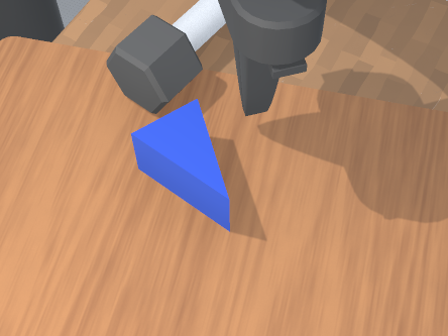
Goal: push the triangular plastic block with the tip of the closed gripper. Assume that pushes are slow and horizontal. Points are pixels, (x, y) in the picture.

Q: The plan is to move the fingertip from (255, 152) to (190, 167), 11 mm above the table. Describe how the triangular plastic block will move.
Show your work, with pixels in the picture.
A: In the picture, it goes mostly left.
The center of mass is at (187, 160). Projected to the push's height, it's at (187, 168).
The push's line passes through the center of mass.
Pushing left, through the center of mass, slides it with almost no turn.
Answer: It slides along with almost no turn.
